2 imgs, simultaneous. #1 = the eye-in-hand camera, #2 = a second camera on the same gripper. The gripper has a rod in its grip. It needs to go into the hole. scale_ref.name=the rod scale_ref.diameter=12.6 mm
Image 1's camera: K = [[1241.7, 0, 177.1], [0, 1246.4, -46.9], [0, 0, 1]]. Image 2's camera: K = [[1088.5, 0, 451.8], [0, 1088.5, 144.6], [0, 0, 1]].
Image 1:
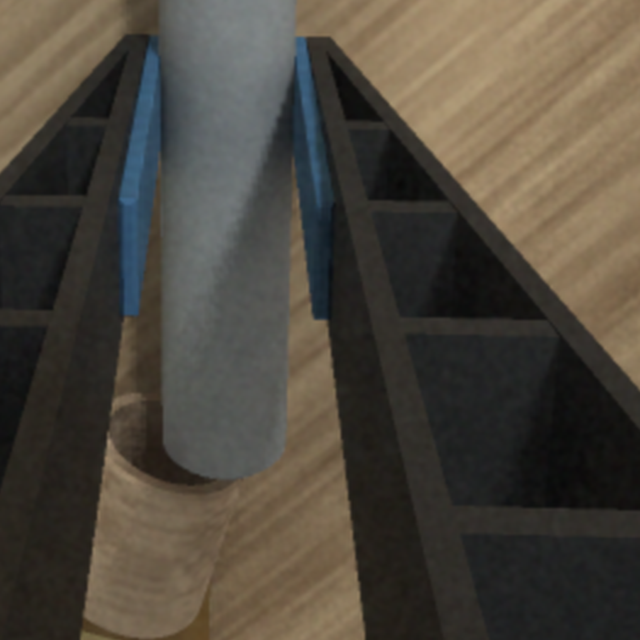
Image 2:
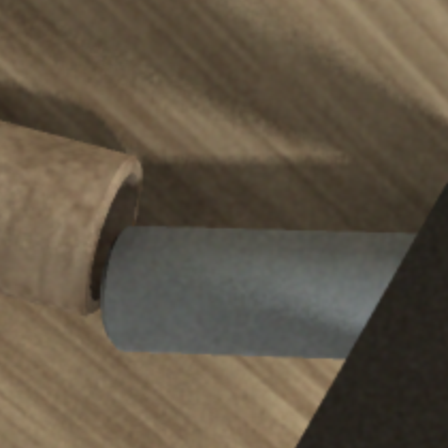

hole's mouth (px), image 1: (170, 441)
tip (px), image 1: (224, 443)
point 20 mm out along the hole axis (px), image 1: (224, 269)
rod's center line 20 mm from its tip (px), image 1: (225, 266)
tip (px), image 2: (121, 287)
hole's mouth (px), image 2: (115, 236)
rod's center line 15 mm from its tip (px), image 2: (268, 292)
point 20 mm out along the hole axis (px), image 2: (310, 287)
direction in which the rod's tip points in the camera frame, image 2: [-1.00, -0.02, 0.07]
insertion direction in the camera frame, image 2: [-0.96, -0.26, -0.06]
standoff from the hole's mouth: 2 mm
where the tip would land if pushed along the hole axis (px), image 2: (105, 283)
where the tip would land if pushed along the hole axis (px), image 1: (219, 457)
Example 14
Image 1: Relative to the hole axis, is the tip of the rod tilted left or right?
right
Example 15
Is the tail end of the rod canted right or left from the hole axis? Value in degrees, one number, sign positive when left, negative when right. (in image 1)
+15
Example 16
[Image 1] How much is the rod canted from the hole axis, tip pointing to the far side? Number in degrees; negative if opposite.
+4
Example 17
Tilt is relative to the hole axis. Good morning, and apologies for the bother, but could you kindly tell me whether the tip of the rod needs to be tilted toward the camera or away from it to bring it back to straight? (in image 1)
Toward
